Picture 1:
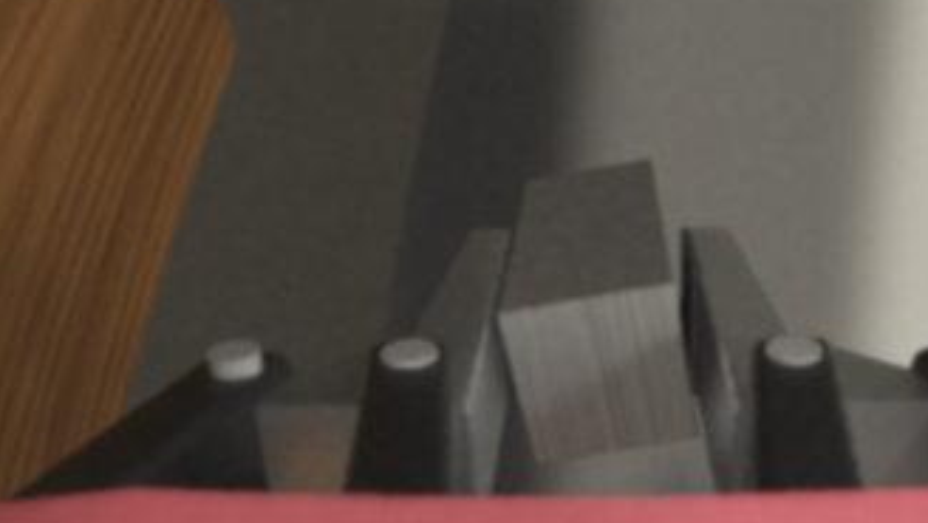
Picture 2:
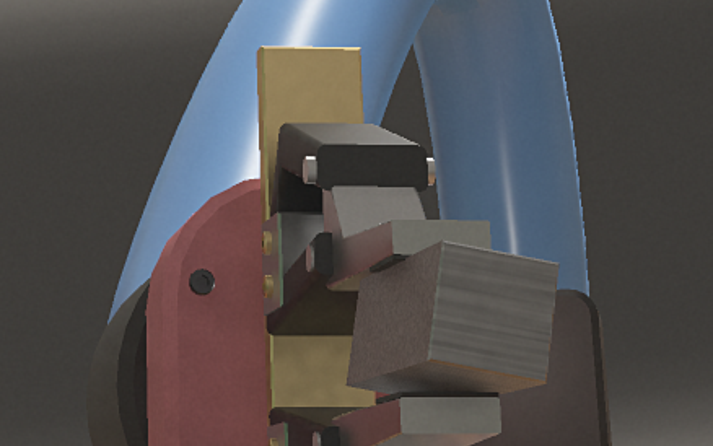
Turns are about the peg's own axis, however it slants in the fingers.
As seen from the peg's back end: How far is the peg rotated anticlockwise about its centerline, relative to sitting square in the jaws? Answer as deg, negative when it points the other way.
10.3
